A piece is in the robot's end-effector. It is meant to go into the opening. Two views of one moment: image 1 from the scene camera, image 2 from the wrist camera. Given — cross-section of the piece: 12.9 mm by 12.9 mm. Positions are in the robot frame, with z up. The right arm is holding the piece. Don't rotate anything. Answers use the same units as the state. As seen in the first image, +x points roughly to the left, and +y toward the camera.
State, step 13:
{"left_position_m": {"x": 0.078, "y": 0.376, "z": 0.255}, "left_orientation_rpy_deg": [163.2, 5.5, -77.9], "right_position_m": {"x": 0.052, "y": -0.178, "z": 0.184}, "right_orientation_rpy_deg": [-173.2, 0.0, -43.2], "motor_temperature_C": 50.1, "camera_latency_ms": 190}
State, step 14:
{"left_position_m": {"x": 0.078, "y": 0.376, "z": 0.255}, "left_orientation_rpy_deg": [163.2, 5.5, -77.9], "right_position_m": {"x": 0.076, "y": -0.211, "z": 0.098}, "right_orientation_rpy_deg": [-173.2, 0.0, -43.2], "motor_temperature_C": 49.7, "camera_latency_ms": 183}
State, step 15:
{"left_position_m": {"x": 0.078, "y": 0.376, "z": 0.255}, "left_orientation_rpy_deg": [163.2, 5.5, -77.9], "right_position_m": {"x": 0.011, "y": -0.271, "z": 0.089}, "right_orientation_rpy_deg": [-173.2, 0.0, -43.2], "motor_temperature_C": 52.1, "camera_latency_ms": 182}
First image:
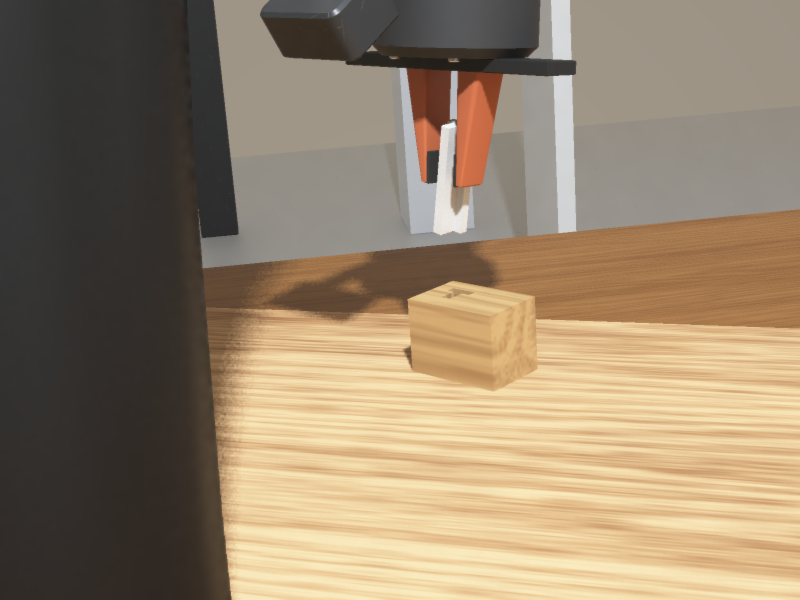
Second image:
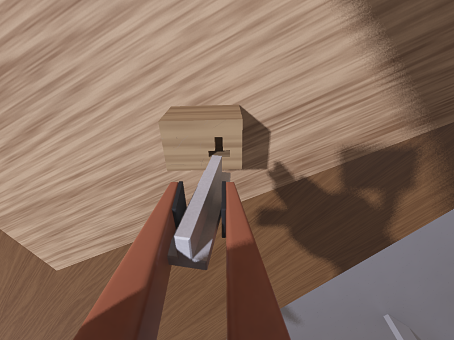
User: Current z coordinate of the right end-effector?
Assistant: 0.089
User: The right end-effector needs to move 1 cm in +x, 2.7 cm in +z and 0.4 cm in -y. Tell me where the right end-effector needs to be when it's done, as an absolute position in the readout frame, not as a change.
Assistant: {"x": 0.021, "y": -0.275, "z": 0.116}
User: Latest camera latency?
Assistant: 182 ms
